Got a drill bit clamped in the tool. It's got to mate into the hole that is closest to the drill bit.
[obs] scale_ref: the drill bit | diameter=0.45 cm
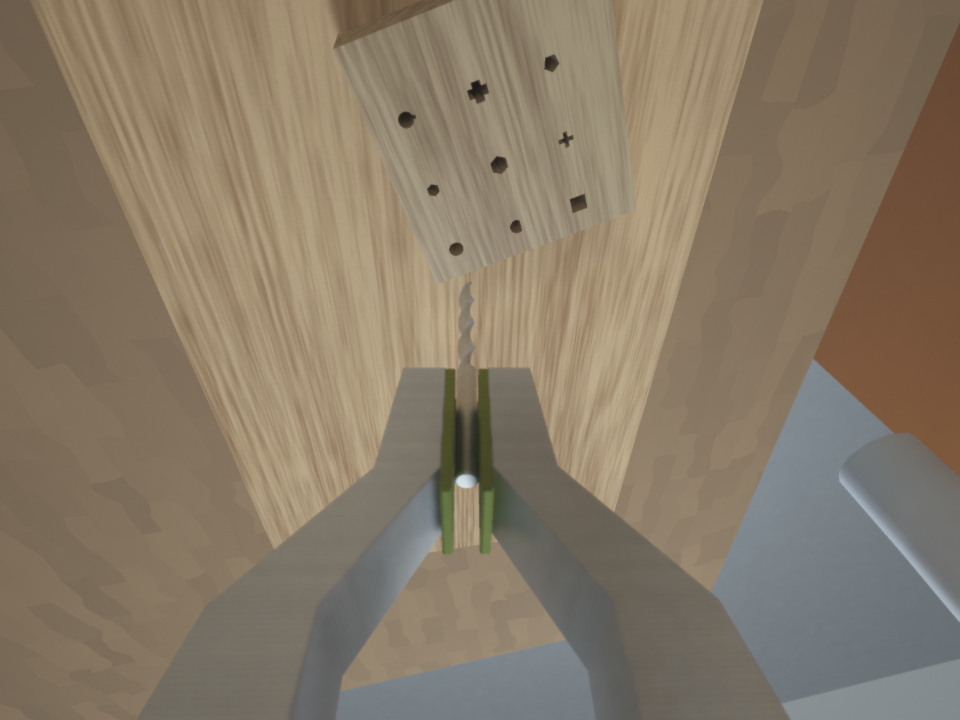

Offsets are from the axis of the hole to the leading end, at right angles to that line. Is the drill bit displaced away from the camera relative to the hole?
Yes
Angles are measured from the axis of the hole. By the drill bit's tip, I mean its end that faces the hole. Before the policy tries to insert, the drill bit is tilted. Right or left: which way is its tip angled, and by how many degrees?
Right, 8.0 degrees
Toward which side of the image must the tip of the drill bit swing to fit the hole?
Left
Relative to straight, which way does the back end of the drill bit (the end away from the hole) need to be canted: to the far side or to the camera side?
Far side
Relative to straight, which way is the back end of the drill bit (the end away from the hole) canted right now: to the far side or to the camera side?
Camera side
